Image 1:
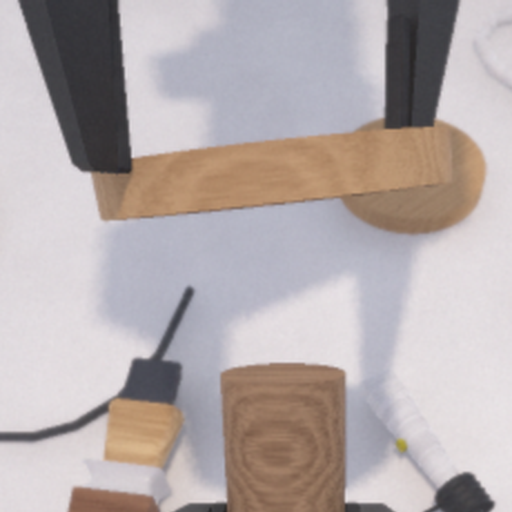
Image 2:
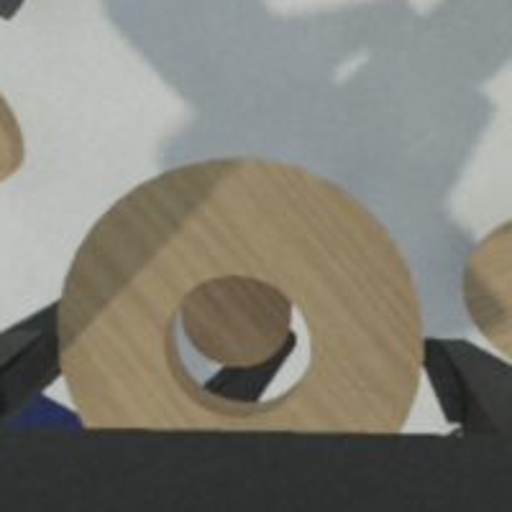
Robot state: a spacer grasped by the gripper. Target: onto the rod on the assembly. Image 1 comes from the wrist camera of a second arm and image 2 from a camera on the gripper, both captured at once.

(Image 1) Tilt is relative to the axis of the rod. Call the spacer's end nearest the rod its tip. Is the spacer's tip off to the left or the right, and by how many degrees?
The right, 5.7°
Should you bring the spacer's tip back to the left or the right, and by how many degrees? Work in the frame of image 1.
The left, 5.7°
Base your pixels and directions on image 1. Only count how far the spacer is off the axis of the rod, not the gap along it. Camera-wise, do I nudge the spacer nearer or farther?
nearer
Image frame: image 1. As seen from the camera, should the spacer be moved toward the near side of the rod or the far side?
near
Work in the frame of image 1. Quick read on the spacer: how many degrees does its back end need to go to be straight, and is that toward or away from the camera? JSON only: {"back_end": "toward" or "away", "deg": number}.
{"back_end": "away", "deg": 2.8}
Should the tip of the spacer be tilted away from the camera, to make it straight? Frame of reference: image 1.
No
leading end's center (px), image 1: (277,201)
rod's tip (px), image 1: (283,372)
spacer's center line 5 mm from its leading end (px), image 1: (273,168)
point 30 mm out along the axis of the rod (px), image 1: (278,184)
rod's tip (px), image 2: (236,314)
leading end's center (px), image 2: (244,336)
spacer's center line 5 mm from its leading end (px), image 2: (239,343)
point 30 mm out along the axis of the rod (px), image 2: (224,361)
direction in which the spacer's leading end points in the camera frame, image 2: [0.11, -0.27, 0.96]
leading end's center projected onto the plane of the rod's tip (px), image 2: (252,296)
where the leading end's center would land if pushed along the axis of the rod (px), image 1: (281,368)
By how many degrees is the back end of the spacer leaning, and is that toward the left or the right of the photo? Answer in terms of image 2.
6.1°, toward the left.
